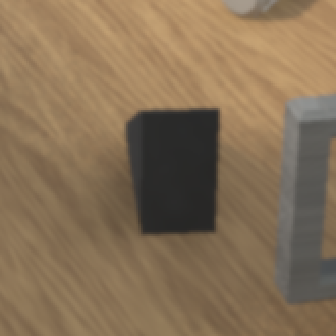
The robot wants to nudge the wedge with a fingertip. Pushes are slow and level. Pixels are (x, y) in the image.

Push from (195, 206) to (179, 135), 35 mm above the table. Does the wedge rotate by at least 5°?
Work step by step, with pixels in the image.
In the image, it goes mostly up.
The center of mass is at (171, 154). Projected to the push's height, it's at (172, 102).
The push's line passes through the center of mass.
Pushing up, through the center of mass, slides it with almost no turn.
Answer: No.
